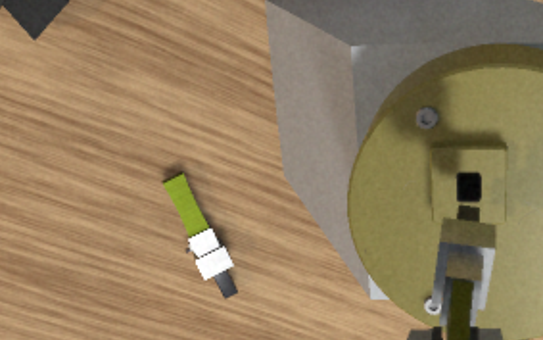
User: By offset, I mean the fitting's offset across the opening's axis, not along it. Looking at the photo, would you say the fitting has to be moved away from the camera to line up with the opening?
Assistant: No
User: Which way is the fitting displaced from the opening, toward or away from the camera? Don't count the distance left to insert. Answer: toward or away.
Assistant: away
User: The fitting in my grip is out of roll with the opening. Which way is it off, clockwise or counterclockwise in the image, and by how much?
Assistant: Clockwise, by 9°.
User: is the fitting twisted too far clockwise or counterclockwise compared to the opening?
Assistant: clockwise
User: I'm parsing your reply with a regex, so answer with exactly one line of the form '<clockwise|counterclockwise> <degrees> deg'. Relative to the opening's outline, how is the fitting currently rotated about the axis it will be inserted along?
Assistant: clockwise 9 deg
